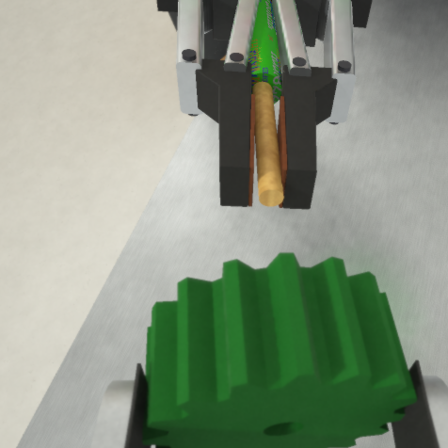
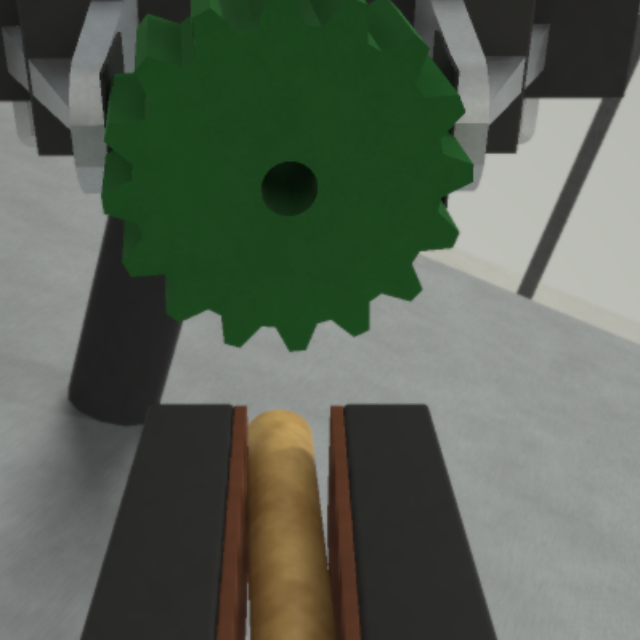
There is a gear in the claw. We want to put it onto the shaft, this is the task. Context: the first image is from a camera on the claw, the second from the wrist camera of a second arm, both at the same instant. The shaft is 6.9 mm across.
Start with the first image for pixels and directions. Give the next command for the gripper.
Swing the gear's back end 3° to the left, pivoting on its leading end. Move the gear 2.4 mm to the right and 9.4 mm away from the viewer. Then push it straight on.
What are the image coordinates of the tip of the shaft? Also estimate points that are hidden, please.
(271, 198)
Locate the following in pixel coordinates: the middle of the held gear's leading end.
(270, 323)
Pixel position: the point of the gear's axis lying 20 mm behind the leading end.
(282, 421)
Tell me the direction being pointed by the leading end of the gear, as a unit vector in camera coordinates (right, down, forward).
[-0.14, -0.80, 0.59]
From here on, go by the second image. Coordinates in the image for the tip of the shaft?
(278, 438)
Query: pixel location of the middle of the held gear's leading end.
(289, 189)
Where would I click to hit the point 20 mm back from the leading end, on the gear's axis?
(275, 138)
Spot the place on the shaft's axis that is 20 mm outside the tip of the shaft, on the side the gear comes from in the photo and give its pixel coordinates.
(270, 341)
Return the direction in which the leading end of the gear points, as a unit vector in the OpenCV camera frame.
[0.10, 0.58, -0.81]
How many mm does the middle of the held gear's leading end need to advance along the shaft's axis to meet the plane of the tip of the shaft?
43.8 mm
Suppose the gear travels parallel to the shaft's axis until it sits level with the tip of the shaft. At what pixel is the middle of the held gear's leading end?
(313, 359)
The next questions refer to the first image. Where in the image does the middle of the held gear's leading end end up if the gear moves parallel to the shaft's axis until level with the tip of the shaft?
(260, 173)
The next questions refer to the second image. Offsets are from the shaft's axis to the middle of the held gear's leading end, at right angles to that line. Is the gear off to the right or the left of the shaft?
It's off to the right.
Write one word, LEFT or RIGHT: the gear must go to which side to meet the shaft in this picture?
LEFT
